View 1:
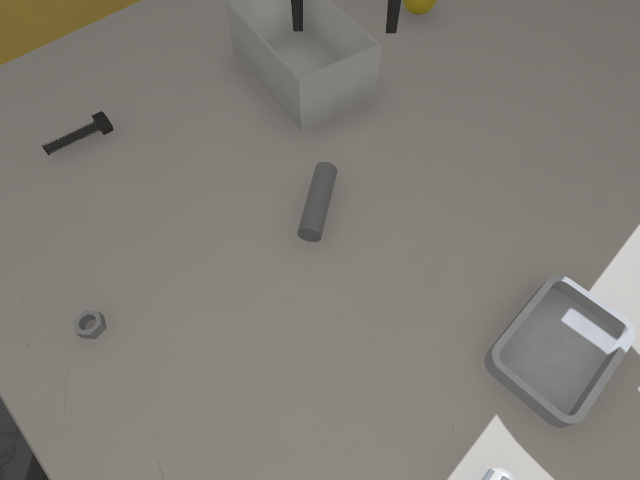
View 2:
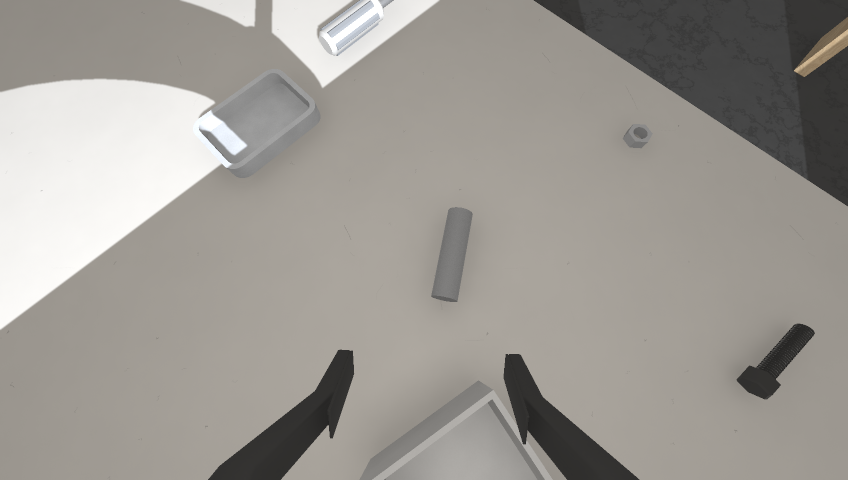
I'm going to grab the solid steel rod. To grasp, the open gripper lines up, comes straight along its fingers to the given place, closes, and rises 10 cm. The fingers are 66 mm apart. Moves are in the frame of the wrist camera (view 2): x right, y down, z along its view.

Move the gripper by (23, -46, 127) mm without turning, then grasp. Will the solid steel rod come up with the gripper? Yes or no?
Yes
